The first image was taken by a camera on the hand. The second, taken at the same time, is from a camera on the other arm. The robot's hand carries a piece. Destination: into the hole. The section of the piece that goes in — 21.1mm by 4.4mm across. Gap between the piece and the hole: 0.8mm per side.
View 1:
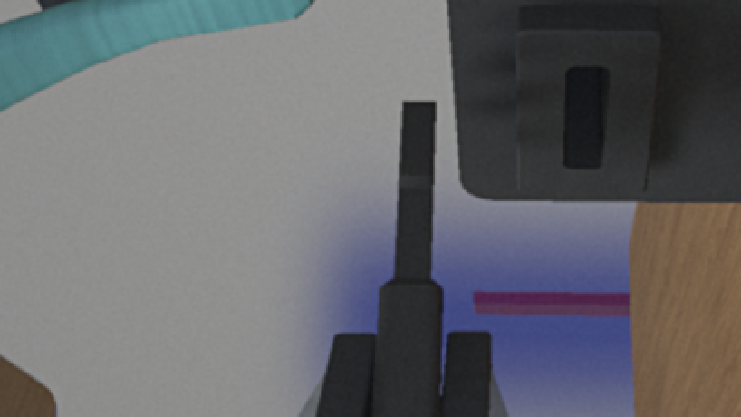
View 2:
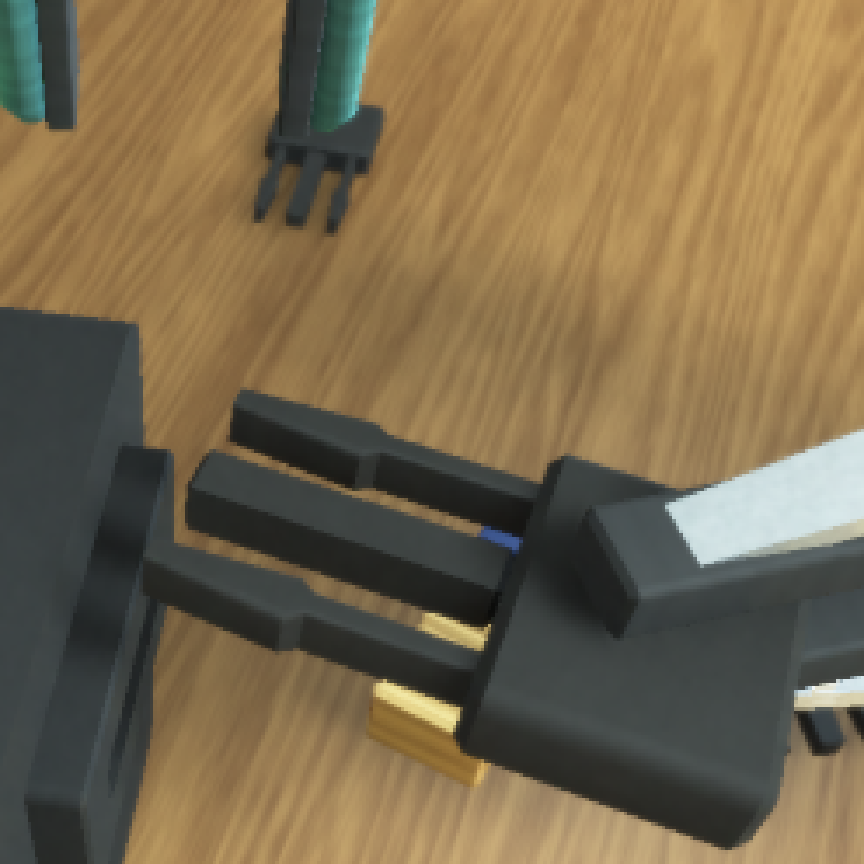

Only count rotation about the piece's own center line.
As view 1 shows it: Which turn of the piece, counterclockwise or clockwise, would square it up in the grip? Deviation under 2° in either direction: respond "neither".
Counterclockwise
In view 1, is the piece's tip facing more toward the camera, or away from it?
Away
